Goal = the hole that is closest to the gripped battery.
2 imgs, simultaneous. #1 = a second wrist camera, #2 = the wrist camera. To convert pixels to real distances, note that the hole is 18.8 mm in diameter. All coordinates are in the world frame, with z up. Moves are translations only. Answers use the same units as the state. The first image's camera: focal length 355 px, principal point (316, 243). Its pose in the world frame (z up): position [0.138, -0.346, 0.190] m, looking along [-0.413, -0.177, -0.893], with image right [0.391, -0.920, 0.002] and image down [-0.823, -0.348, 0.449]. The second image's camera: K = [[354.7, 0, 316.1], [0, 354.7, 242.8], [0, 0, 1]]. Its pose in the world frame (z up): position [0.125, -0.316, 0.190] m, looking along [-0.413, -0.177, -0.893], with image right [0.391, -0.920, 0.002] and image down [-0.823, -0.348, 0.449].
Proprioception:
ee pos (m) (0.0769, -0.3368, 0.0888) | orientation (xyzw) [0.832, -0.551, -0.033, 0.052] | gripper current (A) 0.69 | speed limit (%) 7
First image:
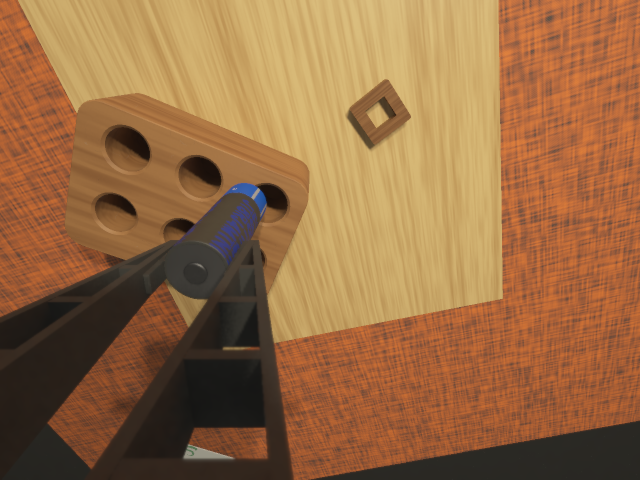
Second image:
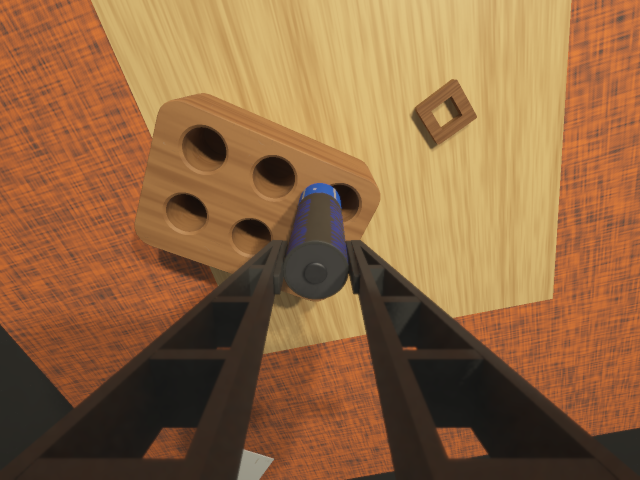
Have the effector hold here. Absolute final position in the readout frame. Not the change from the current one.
(0.0769, -0.3368, 0.0888)

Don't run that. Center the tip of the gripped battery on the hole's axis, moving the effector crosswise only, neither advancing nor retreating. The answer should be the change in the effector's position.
(0.0012, -0.0089, 0.0000)
